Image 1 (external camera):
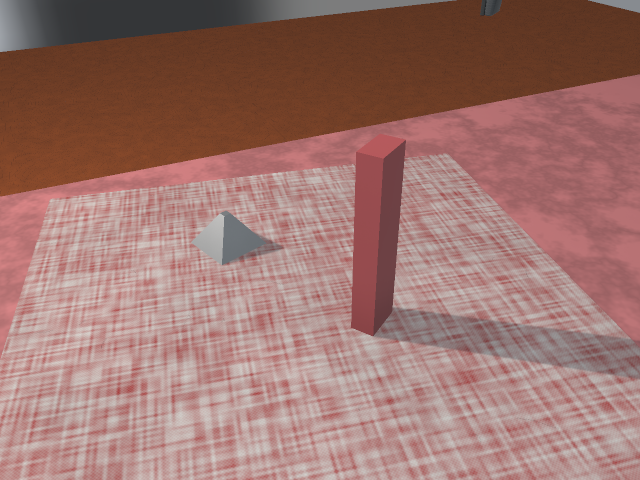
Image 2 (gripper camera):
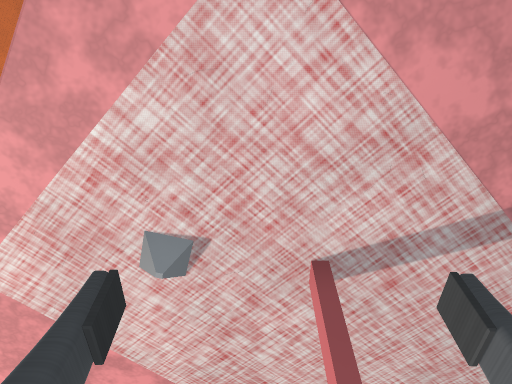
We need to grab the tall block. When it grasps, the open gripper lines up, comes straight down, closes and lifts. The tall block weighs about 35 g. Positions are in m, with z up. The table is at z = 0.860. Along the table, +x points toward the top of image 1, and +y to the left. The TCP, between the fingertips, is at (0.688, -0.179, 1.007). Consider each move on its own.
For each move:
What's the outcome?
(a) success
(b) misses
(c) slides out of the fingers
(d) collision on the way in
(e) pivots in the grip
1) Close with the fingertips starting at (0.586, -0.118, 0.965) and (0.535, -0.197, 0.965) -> a
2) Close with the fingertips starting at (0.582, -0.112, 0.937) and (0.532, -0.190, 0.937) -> a
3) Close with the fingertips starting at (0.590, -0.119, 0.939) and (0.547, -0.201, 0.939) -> c
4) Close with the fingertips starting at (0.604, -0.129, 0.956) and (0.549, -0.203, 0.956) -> b
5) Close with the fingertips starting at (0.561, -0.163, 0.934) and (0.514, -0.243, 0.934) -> d
